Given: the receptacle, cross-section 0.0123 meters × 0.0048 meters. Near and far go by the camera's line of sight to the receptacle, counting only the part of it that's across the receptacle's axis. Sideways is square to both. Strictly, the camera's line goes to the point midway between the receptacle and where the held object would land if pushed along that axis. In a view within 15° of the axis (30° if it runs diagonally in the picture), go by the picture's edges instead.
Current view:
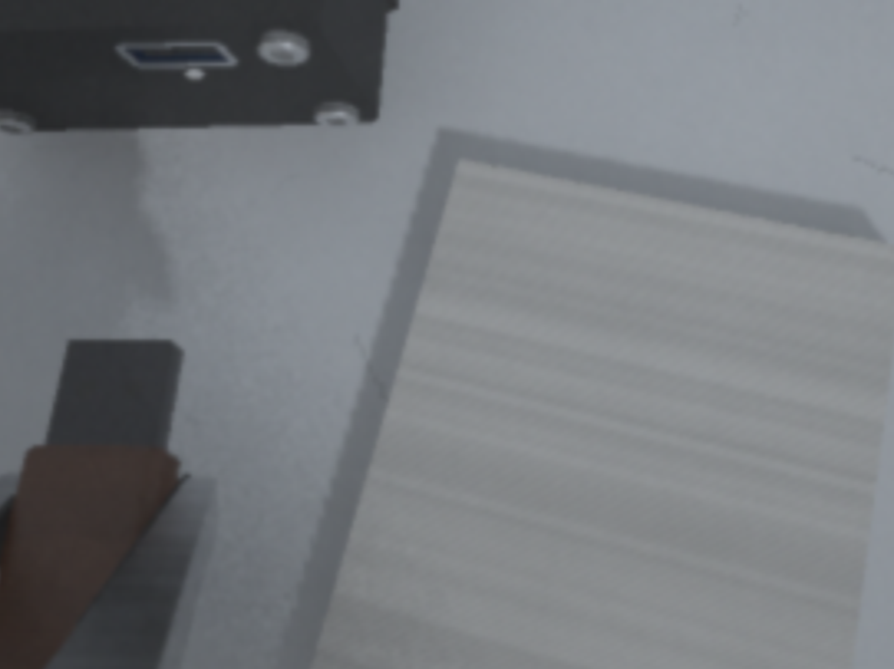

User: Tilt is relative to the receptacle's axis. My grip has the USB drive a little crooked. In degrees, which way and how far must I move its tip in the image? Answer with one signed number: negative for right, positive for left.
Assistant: 2°
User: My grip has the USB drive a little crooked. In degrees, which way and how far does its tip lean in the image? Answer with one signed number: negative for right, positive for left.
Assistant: -2°
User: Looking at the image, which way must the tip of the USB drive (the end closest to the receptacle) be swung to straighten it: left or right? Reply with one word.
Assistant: left
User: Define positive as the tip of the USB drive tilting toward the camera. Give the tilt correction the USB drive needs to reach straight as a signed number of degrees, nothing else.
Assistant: 6
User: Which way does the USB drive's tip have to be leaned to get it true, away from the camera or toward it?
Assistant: Toward
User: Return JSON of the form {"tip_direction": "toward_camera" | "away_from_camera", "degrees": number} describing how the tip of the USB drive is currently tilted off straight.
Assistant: {"tip_direction": "away_from_camera", "degrees": 6}
